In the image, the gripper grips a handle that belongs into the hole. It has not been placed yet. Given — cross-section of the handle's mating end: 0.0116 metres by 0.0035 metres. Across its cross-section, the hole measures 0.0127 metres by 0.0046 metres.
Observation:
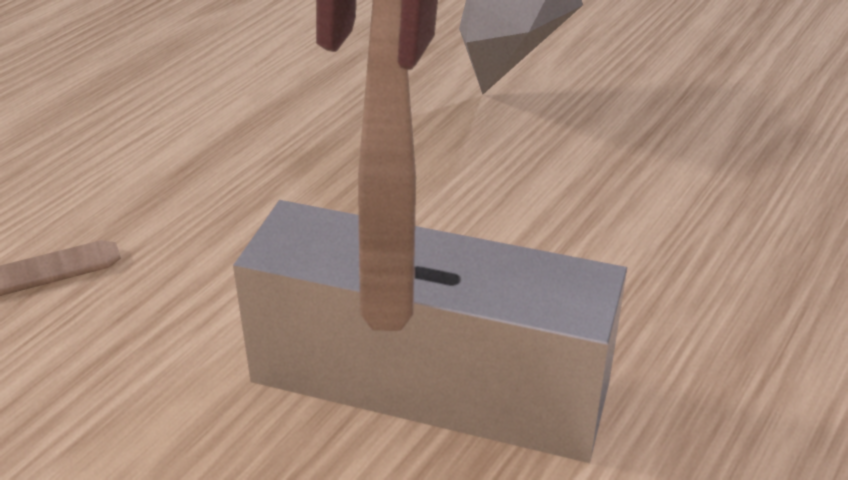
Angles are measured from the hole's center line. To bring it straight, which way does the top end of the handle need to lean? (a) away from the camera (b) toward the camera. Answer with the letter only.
b
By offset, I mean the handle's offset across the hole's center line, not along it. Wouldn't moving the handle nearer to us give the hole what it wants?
No
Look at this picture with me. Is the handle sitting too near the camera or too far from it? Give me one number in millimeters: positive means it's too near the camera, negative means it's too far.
+18 mm
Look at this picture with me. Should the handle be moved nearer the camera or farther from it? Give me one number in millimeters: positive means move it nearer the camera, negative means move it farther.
-18 mm
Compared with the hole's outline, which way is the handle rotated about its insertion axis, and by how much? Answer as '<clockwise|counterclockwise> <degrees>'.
counterclockwise 17.6
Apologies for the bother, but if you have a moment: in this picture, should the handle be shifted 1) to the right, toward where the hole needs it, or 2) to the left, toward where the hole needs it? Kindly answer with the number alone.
1
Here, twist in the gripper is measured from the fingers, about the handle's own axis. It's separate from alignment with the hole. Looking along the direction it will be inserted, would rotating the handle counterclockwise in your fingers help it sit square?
No
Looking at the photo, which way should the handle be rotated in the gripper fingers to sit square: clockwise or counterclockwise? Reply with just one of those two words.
clockwise
